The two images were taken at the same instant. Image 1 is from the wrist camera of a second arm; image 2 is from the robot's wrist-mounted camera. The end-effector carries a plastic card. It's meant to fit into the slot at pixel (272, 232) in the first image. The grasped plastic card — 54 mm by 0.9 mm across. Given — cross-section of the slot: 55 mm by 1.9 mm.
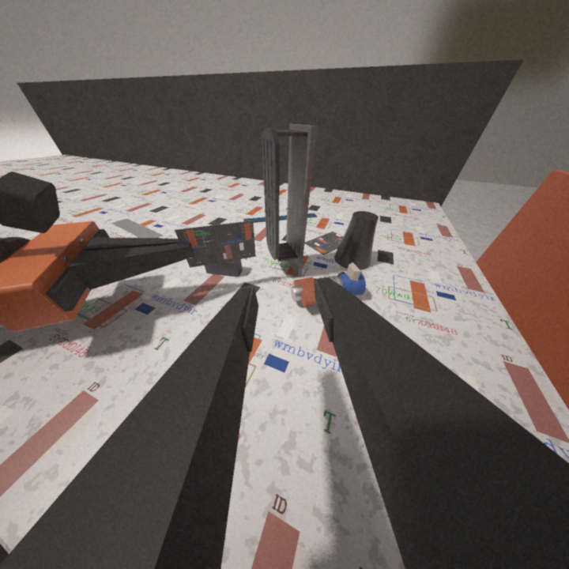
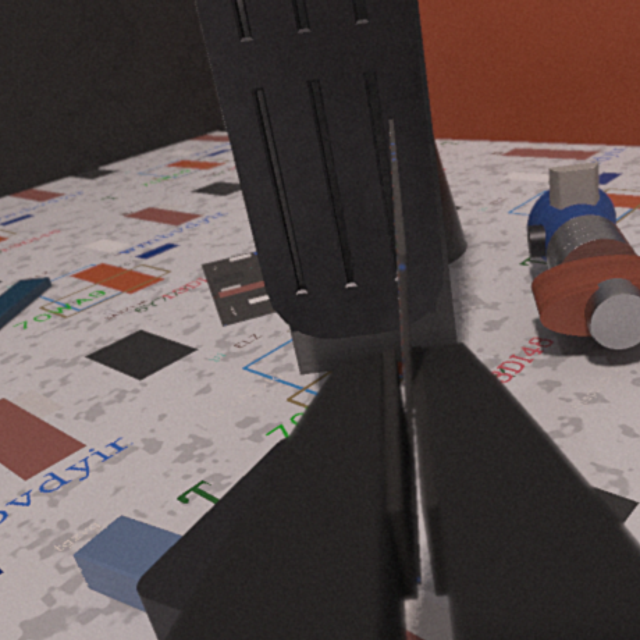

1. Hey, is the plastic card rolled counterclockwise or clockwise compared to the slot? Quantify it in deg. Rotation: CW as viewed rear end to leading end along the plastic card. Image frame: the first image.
5° clockwise

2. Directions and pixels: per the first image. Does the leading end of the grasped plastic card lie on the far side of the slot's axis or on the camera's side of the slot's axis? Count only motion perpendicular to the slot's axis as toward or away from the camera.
far side

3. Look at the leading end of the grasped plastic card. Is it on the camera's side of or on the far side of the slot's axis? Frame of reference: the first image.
far side

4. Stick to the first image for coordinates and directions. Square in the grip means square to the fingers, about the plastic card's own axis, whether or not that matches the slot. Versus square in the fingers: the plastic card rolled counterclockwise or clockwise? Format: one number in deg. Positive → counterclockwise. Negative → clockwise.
-5

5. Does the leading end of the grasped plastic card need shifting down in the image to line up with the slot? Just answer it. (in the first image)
no

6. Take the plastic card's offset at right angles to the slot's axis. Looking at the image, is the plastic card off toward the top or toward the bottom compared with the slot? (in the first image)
It's off toward the bottom of the image.
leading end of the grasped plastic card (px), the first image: (254, 239)
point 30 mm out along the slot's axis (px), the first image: (250, 235)
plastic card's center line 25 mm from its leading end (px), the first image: (235, 242)
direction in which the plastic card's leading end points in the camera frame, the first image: [0.94, -0.20, 0.26]
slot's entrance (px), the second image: (385, 182)
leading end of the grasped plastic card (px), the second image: (397, 235)
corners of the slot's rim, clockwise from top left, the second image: (366, 76), (373, 75), (403, 275), (396, 276)
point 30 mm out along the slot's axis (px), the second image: (387, 216)
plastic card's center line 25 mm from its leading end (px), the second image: (399, 273)
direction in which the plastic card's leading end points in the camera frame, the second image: [-0.03, -0.46, 0.89]
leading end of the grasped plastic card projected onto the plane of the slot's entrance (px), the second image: (395, 205)
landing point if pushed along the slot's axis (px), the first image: (273, 237)

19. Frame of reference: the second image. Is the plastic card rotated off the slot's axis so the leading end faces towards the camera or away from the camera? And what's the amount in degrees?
0°

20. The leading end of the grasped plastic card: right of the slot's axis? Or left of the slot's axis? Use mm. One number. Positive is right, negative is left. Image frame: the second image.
2.1

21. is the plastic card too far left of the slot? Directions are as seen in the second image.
no
